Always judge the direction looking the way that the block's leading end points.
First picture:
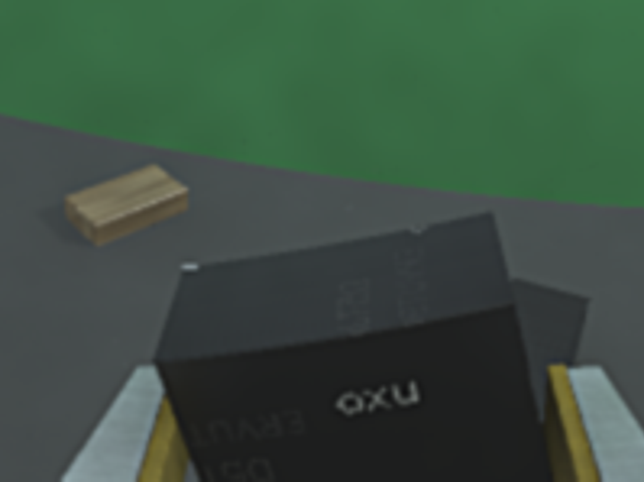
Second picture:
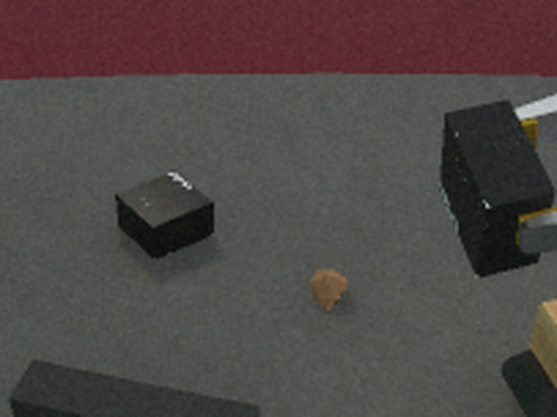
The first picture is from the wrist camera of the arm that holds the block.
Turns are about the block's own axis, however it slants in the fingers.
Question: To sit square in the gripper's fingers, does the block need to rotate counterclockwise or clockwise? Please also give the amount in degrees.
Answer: Clockwise, 13 degrees
